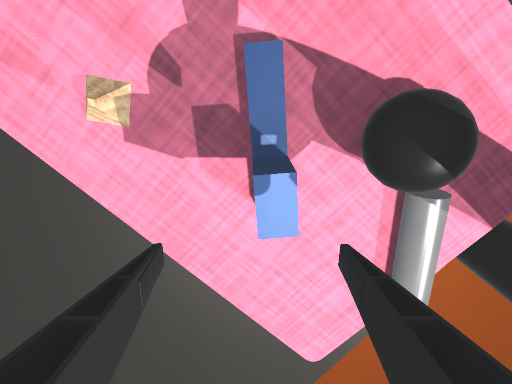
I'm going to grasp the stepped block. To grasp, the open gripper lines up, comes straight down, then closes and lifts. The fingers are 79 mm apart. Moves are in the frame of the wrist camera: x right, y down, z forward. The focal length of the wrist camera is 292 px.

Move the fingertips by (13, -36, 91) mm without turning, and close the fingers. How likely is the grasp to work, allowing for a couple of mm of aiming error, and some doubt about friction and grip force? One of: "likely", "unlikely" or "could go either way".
likely

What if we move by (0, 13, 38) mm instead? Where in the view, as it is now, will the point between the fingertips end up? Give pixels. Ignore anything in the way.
(252, 263)

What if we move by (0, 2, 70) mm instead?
(253, 235)
